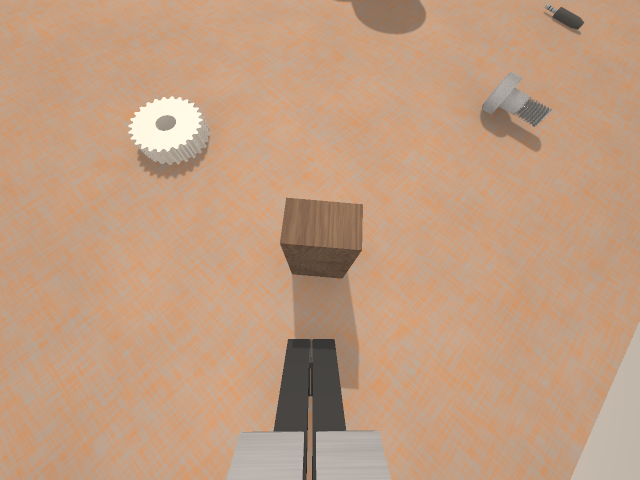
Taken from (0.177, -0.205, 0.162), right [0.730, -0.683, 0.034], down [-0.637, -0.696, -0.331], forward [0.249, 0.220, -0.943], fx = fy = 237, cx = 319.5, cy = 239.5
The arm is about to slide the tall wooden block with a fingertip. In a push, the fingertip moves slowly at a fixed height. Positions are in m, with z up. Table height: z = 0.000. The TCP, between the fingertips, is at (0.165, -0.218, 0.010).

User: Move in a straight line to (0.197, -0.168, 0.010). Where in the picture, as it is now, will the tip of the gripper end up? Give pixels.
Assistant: (295, 257)

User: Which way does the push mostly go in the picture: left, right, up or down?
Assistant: up

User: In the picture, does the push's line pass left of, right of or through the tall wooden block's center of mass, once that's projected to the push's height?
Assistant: Left of it

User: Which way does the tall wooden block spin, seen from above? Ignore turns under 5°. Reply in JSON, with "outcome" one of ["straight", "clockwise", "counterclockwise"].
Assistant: {"outcome": "clockwise"}
